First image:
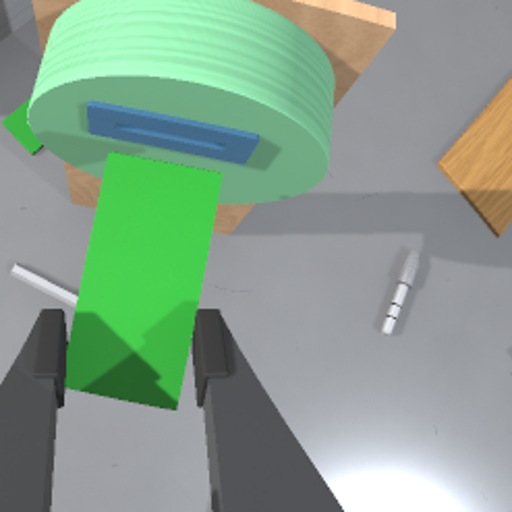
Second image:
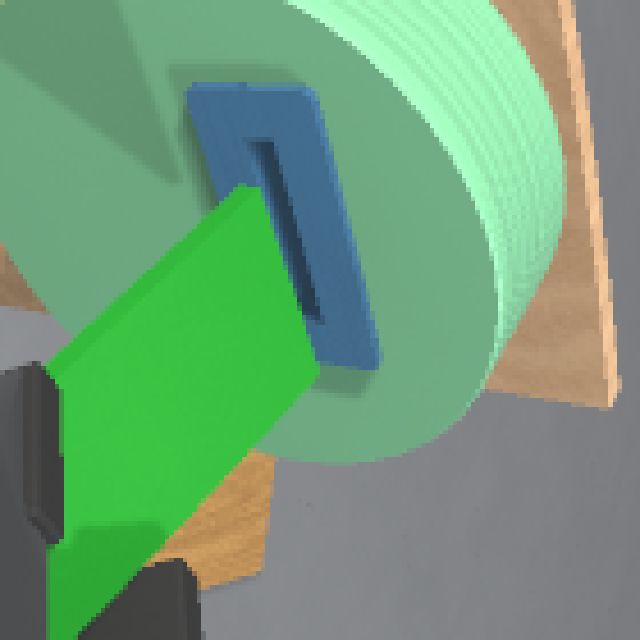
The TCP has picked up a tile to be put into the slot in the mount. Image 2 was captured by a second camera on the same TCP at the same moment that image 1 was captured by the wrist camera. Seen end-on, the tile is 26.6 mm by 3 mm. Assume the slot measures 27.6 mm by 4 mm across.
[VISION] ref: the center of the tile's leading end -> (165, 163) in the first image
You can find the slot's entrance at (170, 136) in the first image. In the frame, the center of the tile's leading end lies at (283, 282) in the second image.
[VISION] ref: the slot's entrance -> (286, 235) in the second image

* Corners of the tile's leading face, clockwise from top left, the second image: (240, 184), (261, 187), (321, 372), (302, 368)
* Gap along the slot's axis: 8.7 mm
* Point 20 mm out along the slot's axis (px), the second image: (203, 338)
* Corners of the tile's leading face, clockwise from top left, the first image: (108, 151), (222, 172), (221, 175), (109, 154)
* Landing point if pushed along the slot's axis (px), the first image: (171, 129)
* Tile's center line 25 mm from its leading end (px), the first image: (144, 269)
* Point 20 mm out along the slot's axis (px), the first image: (155, 214)
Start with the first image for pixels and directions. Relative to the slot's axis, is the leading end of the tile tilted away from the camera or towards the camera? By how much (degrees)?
7° towards
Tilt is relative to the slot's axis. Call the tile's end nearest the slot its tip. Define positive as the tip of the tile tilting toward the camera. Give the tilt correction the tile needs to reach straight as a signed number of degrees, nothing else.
-7
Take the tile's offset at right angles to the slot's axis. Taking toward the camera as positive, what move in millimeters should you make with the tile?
-4.3 mm
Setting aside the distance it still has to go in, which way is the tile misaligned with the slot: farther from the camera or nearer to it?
Nearer
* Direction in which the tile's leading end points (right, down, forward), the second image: [0.66, -0.58, 0.48]
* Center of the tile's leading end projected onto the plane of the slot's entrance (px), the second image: (316, 238)
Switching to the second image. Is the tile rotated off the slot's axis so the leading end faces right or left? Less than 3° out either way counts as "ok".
Right
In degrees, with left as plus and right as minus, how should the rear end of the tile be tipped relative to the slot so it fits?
-5°
